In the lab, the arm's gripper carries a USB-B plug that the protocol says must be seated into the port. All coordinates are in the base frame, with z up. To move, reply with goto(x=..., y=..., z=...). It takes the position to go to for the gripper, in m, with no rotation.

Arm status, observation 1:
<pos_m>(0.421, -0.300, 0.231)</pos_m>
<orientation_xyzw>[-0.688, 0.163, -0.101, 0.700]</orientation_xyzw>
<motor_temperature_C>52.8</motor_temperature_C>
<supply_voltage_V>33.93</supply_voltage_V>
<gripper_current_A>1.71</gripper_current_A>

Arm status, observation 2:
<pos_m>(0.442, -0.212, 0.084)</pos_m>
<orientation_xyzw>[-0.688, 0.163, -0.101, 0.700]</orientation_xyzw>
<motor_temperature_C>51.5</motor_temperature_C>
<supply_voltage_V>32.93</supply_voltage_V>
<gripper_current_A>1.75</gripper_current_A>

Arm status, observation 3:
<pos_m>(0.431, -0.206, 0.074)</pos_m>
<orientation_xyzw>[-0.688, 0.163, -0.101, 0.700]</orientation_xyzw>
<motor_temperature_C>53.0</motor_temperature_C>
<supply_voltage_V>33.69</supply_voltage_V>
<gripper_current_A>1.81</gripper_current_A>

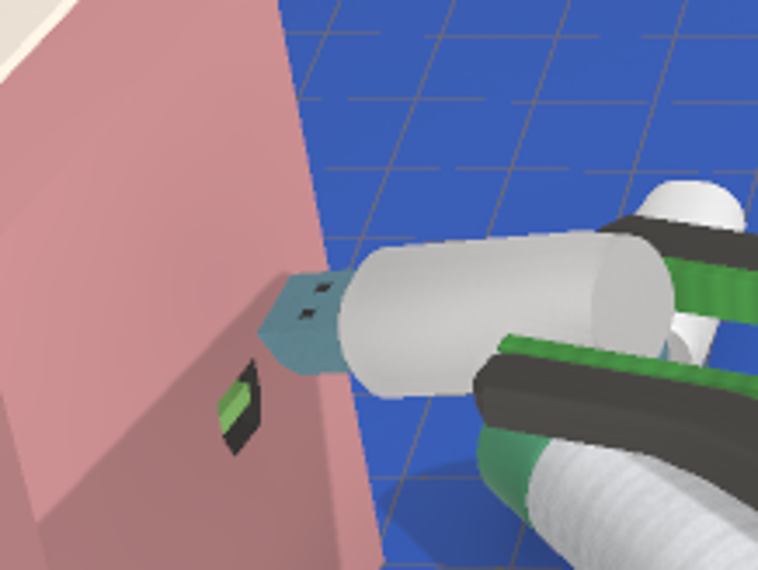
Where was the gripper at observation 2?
(0.442, -0.212, 0.084)
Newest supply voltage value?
33.69 V
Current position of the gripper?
(0.431, -0.206, 0.074)
